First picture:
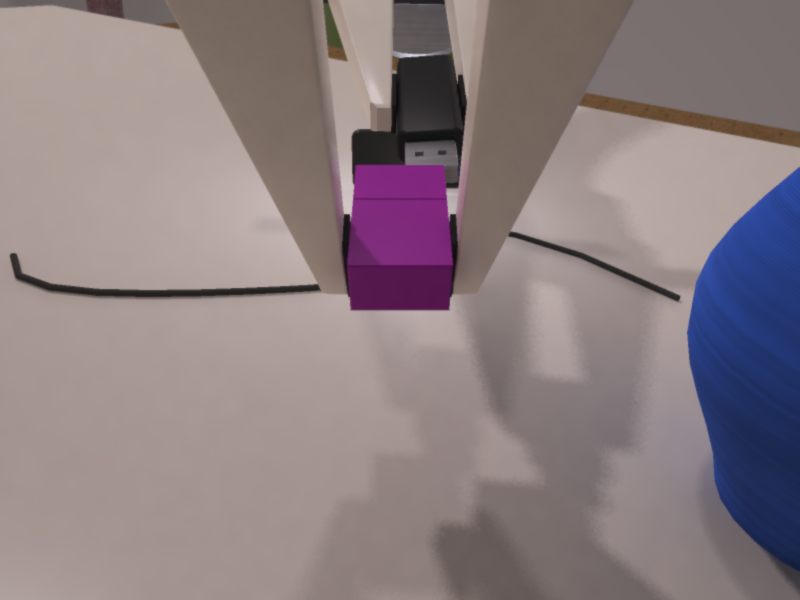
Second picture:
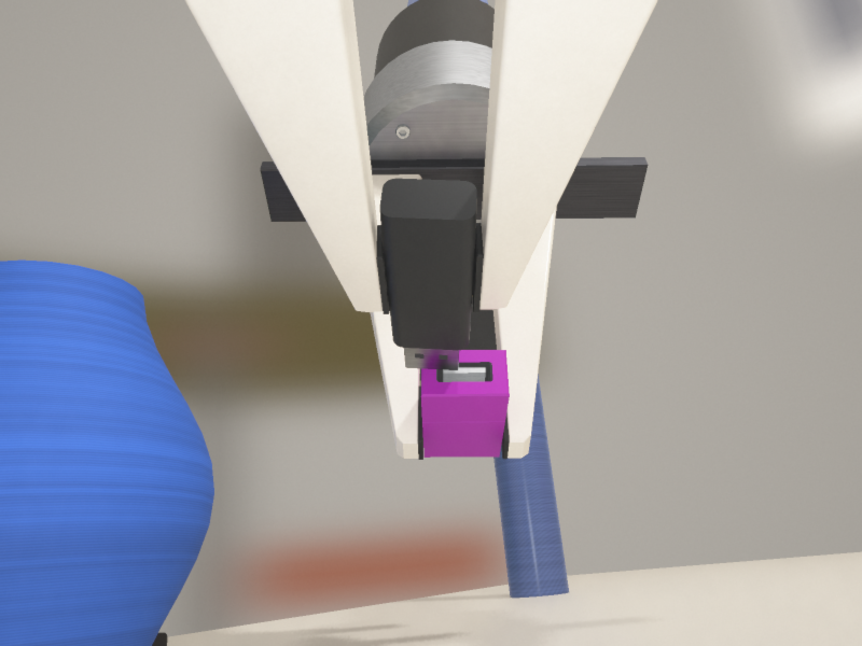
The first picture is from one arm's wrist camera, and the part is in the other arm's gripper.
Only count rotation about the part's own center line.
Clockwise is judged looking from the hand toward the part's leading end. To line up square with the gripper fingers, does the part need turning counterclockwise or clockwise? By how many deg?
counterclockwise, 5 degrees
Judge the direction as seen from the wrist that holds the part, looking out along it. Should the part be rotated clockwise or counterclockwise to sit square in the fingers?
counterclockwise
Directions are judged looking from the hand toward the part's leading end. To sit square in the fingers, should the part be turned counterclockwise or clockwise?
counterclockwise
